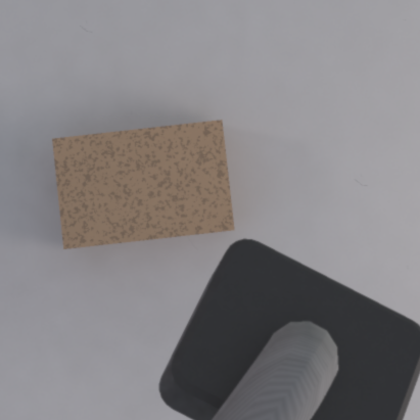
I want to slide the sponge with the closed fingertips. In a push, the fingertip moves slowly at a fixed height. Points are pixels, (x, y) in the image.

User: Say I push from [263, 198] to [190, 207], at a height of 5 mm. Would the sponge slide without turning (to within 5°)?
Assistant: No
